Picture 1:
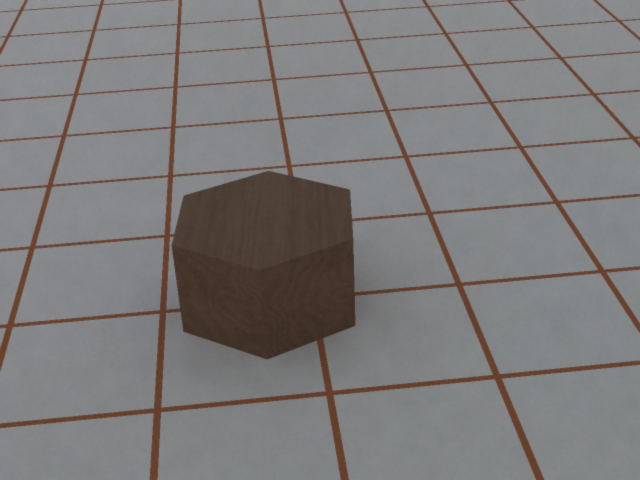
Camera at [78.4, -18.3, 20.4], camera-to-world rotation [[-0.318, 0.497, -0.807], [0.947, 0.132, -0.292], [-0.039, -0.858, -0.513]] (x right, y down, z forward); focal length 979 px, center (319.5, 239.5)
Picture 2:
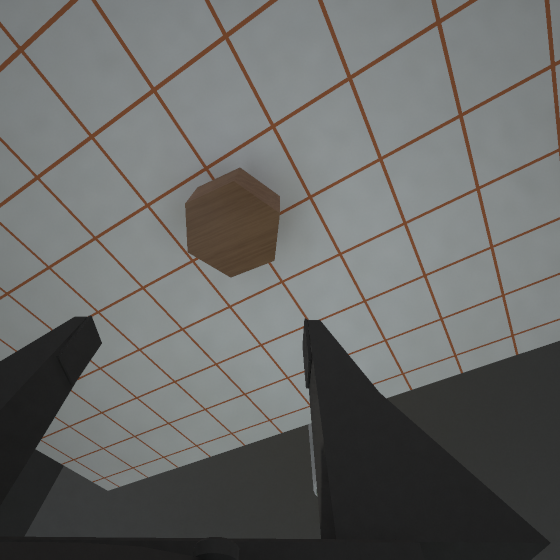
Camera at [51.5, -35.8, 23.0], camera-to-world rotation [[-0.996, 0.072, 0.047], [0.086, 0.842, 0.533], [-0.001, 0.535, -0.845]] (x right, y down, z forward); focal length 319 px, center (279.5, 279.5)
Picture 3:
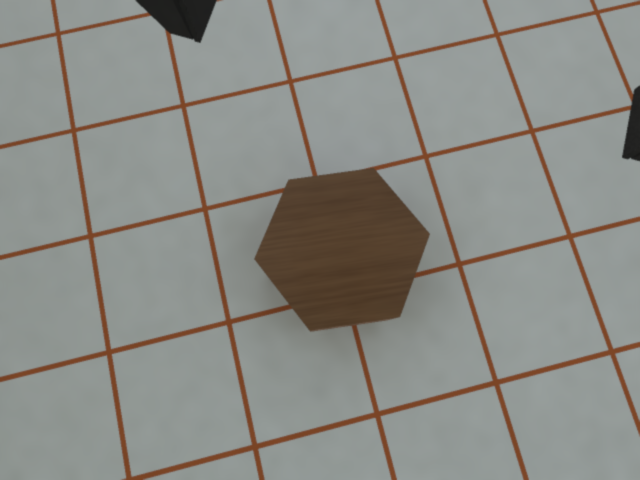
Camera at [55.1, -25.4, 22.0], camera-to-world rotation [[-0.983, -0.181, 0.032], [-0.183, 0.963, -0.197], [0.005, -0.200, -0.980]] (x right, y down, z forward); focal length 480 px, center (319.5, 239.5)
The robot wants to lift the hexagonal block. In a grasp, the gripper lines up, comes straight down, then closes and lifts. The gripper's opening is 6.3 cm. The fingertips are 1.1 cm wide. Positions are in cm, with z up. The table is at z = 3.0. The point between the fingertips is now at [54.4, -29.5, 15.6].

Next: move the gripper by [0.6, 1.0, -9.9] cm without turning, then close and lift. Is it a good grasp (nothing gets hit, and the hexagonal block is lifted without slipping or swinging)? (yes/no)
yes

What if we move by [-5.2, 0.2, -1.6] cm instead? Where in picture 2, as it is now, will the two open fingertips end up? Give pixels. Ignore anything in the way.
[267, 295] and [450, 297]

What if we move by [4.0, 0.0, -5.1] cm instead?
[66, 259] and [207, 261]

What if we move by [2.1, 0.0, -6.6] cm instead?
[121, 241] and [252, 243]

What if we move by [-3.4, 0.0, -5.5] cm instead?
[231, 242] and [372, 245]

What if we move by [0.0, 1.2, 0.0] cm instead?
[111, 357] and [304, 359]

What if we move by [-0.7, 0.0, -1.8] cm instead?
[141, 294] and [319, 297]

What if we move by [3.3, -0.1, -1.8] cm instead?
[32, 300] and [208, 302]

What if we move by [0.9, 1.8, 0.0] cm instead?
[92, 371] and [279, 374]
